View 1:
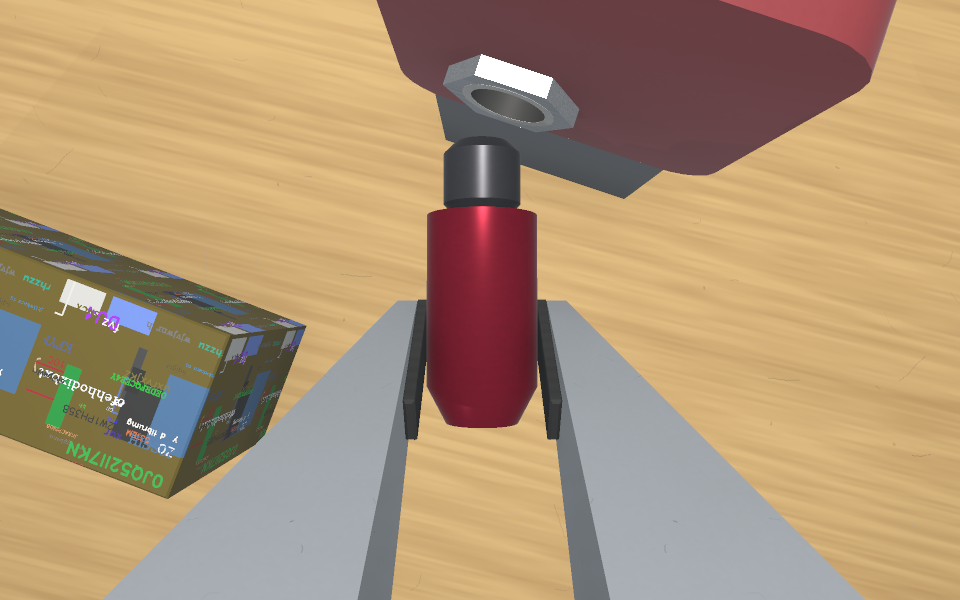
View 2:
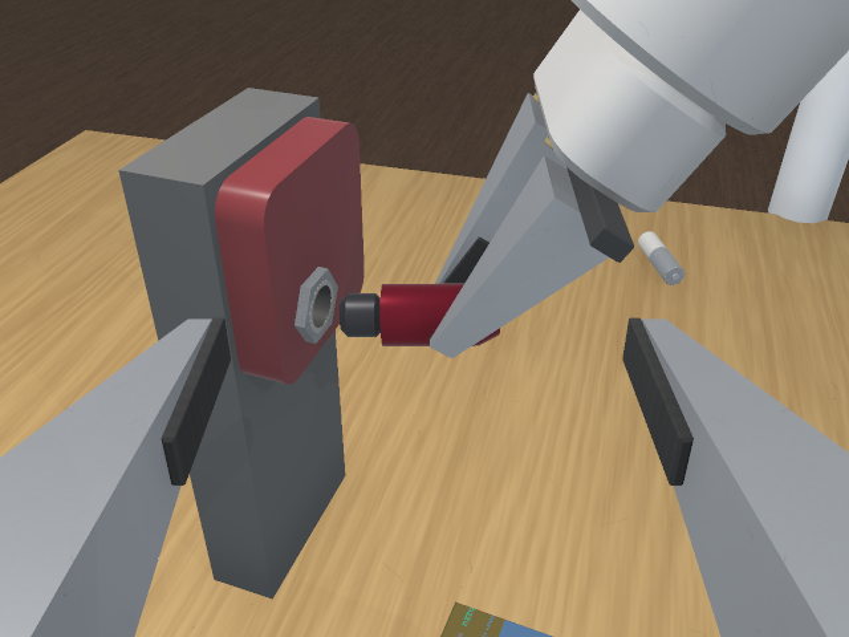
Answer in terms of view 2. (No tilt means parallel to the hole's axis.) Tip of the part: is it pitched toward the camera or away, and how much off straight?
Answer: Toward, 14°

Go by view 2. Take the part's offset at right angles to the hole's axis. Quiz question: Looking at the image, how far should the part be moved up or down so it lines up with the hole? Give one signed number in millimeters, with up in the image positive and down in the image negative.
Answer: +1.5 mm

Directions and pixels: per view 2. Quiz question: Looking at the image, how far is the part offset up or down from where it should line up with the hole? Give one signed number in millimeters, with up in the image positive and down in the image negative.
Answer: -1.5 mm

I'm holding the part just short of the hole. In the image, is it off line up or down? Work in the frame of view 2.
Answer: down

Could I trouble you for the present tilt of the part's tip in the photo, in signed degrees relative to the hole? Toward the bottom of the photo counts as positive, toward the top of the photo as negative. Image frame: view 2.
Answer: +13°

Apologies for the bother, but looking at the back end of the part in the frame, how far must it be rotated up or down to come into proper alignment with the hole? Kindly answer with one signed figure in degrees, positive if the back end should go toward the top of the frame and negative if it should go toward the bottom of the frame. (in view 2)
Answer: -13°

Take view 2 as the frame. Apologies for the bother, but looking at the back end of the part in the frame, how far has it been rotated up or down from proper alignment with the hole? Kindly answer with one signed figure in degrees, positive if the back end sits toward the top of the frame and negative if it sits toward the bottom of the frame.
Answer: +13°

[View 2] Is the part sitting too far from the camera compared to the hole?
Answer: No

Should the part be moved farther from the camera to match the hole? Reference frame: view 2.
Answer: Yes
